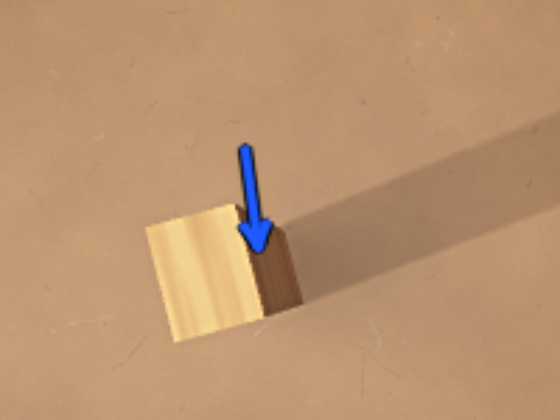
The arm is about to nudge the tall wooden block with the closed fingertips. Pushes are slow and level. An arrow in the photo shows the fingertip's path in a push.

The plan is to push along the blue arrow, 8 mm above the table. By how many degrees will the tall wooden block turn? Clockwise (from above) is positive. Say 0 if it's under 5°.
0
